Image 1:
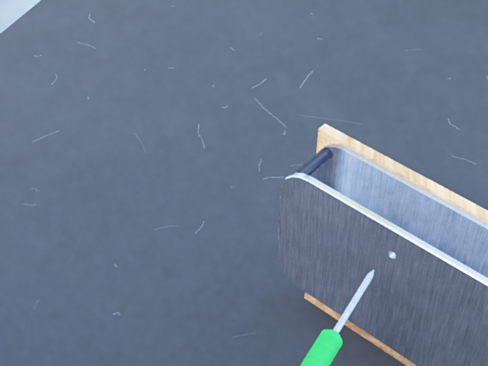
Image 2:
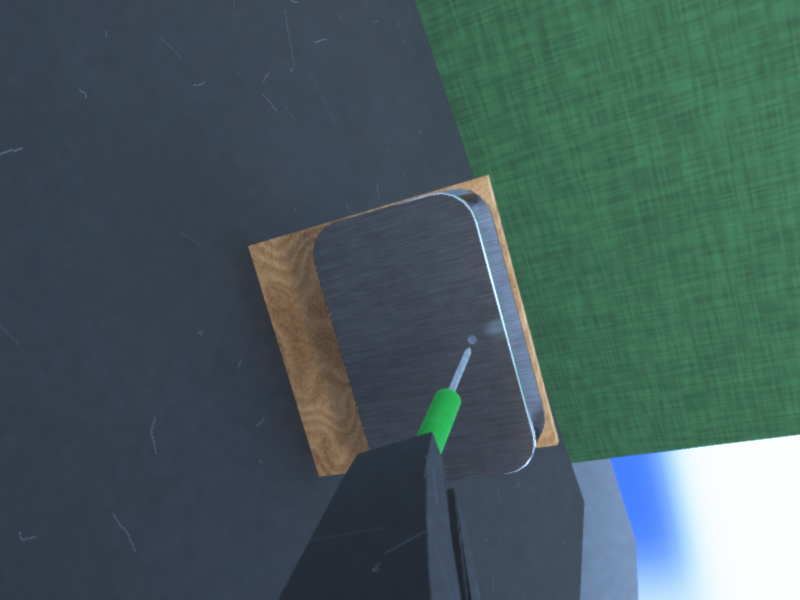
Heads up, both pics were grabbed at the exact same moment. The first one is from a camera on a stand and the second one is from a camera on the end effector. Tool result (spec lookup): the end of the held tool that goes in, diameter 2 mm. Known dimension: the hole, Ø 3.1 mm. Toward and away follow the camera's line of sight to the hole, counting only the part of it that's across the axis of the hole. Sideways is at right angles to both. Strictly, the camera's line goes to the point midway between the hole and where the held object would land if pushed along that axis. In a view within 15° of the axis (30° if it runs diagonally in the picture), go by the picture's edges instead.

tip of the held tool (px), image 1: (373, 270)
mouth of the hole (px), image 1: (392, 254)
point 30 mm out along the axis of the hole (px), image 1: (341, 305)
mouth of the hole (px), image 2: (472, 339)
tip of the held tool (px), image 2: (469, 347)
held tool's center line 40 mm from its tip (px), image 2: (442, 413)
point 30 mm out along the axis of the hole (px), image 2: (447, 365)
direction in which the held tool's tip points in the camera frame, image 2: [0.28, -0.38, 0.88]
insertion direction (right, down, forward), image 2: [0.34, -0.20, 0.92]
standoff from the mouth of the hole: 11.7 mm
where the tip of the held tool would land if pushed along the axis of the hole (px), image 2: (478, 338)
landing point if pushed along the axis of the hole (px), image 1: (392, 250)
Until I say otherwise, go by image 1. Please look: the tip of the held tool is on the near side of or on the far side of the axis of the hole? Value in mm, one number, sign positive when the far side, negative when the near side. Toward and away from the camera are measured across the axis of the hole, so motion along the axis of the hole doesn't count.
-2.0
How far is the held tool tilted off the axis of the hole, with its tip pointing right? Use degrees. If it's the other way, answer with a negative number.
-10
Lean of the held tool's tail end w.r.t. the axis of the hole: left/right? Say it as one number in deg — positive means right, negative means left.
10
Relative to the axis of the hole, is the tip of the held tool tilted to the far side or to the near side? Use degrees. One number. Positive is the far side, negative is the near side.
5
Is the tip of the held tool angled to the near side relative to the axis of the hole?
no
